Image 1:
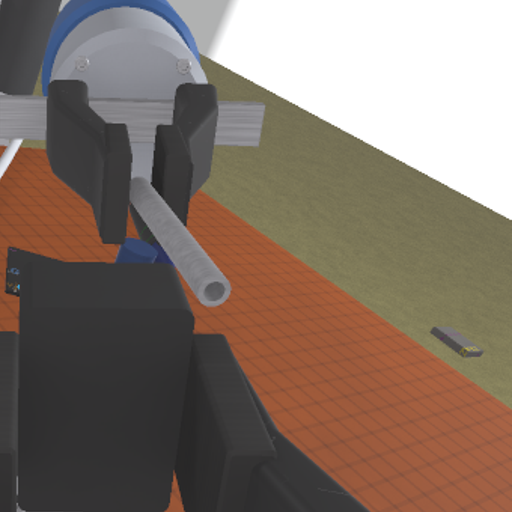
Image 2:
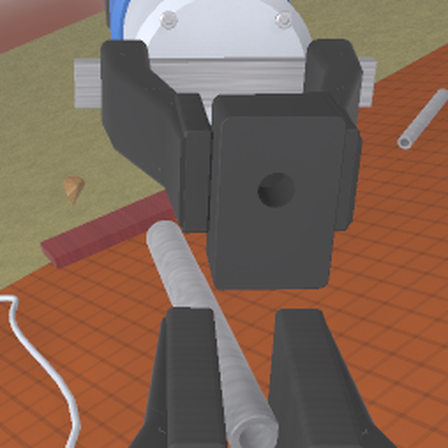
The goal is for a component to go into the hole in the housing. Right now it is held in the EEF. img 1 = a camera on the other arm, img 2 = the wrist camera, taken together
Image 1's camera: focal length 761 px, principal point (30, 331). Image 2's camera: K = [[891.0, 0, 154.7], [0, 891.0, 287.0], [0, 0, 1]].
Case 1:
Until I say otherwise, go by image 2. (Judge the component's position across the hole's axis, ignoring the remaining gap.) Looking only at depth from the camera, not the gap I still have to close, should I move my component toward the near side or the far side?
Toward the far side.
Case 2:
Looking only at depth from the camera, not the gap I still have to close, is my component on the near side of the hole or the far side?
It's on the near side.
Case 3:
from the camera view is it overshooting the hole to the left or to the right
to the left
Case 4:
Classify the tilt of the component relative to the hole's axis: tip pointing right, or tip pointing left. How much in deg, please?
7° left
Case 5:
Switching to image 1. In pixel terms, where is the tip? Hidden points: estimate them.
(214, 291)
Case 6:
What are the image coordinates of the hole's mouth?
(96, 345)
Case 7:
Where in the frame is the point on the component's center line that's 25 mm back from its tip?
(176, 241)
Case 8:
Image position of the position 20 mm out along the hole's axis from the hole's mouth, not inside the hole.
(89, 292)
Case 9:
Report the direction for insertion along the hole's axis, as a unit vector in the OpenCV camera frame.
[0.00, 0.50, -0.87]
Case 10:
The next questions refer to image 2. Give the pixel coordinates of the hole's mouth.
(276, 190)
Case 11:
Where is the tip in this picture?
(163, 237)
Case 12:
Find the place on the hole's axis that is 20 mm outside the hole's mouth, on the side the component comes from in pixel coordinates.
(294, 230)
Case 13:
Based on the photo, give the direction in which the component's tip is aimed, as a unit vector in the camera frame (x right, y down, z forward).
[-0.18, -0.47, 0.86]
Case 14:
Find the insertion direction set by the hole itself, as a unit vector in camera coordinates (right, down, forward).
[-0.05, -0.48, 0.88]
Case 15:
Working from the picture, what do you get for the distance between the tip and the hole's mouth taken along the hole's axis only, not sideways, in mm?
21.5
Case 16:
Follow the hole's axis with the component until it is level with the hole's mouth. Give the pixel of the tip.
(157, 192)
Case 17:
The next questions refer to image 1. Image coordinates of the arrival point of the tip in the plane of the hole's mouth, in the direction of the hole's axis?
(240, 347)
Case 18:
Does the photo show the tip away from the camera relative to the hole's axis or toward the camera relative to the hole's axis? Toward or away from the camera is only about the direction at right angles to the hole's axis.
Away
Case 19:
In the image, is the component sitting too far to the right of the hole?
Yes
